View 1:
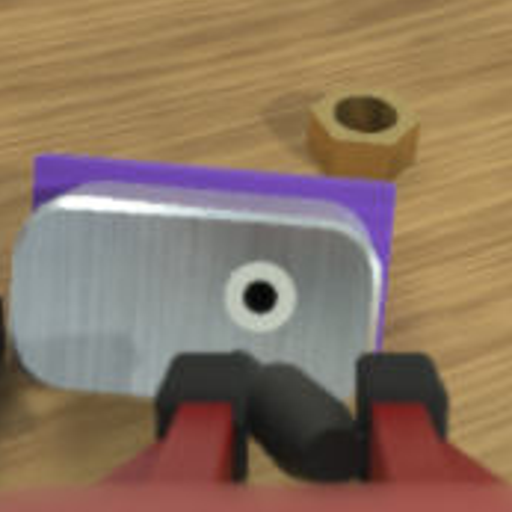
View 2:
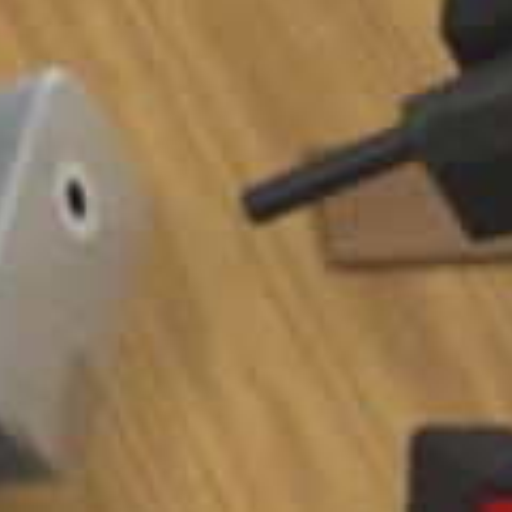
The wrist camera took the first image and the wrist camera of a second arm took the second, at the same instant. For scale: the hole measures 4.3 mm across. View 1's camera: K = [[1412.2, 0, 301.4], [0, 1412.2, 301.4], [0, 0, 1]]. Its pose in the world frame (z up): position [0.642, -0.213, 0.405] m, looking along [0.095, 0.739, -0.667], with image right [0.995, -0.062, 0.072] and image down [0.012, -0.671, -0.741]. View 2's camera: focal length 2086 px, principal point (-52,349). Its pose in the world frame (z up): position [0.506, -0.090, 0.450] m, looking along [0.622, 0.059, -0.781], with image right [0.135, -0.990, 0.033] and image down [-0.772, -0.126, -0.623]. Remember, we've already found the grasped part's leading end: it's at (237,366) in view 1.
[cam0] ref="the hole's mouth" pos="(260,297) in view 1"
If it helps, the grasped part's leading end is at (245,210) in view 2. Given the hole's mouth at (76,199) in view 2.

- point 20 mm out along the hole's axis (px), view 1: (254,327)
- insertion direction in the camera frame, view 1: [0.00, -0.16, 0.99]
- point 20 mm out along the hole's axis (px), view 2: (253,159)
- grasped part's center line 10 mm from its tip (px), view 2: (338,171)
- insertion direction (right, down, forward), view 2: [-0.84, 0.16, 0.53]
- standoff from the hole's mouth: 17.1 mm
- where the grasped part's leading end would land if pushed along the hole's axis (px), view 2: (95,242)
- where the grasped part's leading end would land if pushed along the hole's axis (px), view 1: (244,336)
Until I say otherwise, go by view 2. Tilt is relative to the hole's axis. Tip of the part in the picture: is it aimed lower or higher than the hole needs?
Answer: lower
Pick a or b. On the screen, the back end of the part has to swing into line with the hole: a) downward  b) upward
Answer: a
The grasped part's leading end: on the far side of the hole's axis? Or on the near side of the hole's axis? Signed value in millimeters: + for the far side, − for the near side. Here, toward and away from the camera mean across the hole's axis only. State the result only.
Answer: 2.1
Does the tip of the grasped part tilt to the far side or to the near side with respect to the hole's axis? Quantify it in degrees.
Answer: 10 deg to the near side
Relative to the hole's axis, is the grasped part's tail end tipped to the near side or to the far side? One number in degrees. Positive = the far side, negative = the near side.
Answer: 10
